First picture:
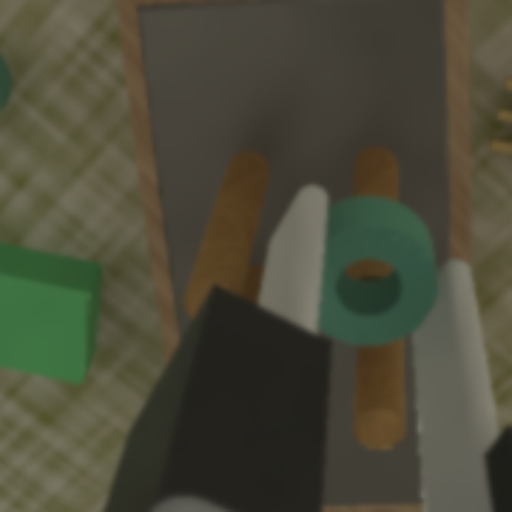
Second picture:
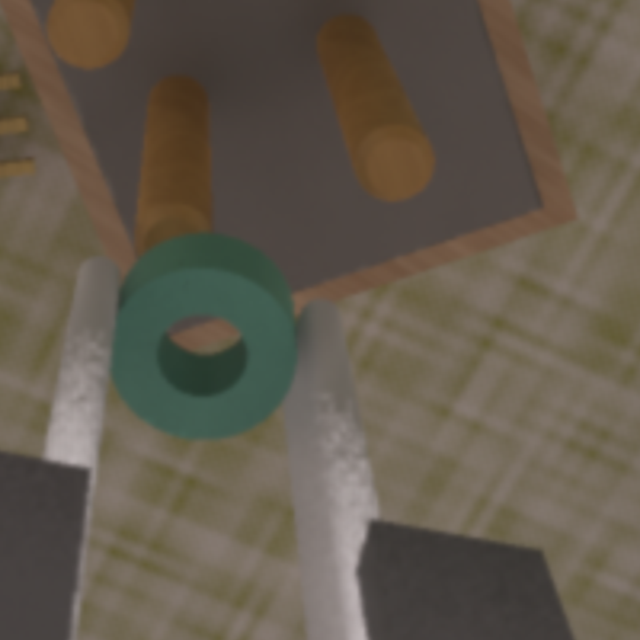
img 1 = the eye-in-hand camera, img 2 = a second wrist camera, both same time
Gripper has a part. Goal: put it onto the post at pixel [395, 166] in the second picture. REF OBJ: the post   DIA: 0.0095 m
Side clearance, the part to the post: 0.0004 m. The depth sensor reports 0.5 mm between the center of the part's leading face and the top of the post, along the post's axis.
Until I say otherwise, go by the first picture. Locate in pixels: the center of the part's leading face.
(367, 254)
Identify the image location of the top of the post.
(210, 307)
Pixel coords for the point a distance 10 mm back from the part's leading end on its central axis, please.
(368, 284)
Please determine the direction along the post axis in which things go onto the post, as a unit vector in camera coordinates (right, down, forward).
[0.01, -0.36, 0.93]
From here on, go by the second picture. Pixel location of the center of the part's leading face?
(205, 314)
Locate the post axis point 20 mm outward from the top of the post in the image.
(420, 229)
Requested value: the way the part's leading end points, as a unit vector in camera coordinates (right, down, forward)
[0.03, -0.31, 0.95]
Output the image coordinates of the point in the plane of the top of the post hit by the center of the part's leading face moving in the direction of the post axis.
(205, 312)
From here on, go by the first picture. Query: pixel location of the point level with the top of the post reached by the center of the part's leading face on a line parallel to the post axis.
(367, 252)
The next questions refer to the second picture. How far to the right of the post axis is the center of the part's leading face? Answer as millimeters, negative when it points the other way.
-25.4
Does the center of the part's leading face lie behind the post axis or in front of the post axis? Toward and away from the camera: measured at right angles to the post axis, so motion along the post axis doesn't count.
Behind
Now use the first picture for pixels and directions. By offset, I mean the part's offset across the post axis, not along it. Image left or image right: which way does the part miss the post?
Image right
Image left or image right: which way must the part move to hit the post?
Image left
